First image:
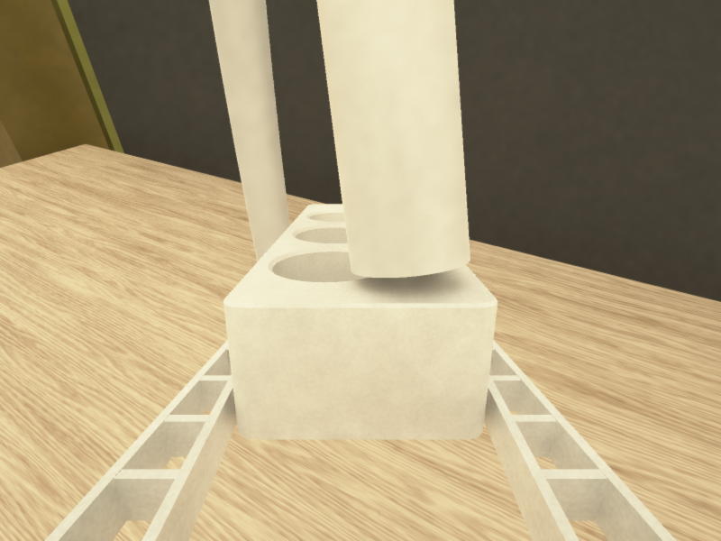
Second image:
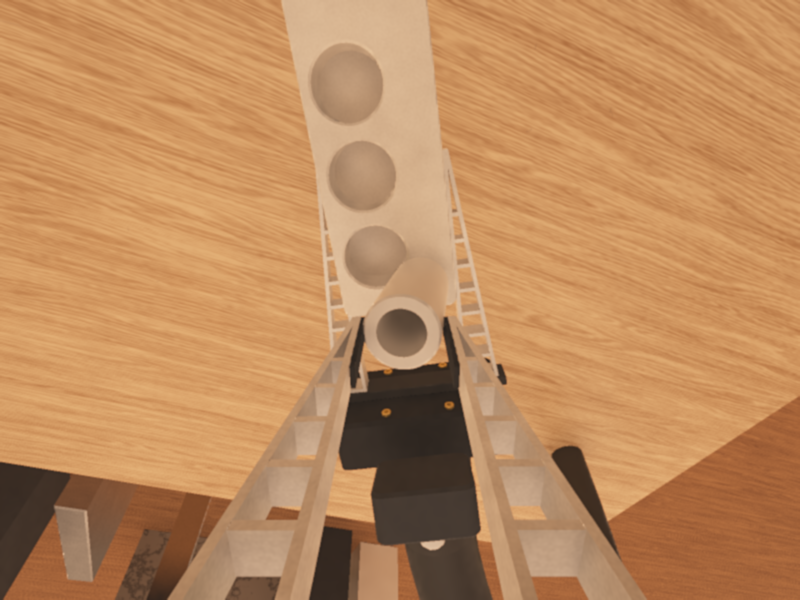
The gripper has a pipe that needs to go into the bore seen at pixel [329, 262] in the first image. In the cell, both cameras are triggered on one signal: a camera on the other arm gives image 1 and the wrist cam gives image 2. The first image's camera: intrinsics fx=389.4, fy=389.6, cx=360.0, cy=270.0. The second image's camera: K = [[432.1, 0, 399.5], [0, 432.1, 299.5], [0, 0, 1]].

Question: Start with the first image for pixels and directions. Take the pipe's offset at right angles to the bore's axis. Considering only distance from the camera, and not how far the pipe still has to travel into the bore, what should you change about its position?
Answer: Move it farther from the camera
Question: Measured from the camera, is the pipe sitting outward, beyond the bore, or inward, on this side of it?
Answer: Inward
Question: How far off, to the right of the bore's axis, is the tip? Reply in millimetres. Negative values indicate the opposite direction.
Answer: 18.2
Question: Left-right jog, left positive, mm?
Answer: 18.2 mm
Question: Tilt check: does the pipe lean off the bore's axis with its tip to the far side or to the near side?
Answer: near side
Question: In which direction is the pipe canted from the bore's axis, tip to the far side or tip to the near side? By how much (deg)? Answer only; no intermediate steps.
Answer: 6° to the near side
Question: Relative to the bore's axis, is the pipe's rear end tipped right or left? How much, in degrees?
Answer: 7° left
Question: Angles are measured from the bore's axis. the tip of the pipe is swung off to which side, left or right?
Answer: right
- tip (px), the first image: (409, 263)
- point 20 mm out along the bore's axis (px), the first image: (327, 179)
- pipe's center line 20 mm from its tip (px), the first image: (400, 165)
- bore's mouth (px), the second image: (375, 257)
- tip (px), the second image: (420, 285)
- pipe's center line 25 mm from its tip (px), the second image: (414, 300)
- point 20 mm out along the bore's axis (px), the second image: (372, 271)
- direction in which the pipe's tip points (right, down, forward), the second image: [0.14, -0.28, 0.95]
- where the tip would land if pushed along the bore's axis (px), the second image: (420, 282)
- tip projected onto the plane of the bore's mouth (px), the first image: (408, 281)
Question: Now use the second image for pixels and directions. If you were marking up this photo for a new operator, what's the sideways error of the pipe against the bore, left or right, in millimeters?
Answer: Right, 20.2 mm
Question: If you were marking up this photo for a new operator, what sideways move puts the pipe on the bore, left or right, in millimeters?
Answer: Left, 20.2 mm
